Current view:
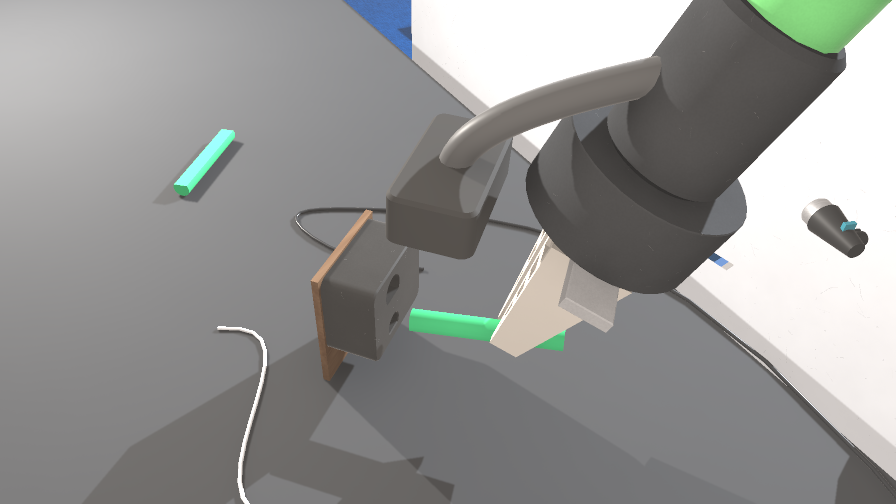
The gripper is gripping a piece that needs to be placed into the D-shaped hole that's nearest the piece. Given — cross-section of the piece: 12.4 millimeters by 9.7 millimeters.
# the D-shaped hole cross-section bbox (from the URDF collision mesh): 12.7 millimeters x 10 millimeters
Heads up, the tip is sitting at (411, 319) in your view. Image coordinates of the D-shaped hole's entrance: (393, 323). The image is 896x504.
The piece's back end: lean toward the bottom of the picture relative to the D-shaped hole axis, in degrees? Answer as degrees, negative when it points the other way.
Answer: -9
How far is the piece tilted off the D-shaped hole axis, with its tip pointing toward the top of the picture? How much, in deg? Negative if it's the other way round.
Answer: -9
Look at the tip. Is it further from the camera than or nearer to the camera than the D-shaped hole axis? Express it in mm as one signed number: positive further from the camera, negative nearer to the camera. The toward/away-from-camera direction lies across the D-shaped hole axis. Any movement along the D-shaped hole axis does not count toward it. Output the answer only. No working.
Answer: -5.3
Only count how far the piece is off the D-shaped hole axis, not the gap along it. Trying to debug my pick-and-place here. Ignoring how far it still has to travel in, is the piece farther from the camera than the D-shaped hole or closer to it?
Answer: Closer
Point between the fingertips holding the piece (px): (507, 335)
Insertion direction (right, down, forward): [-0.94, -0.25, 0.25]
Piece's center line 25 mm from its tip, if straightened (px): (454, 332)
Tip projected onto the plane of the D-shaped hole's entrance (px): (393, 314)
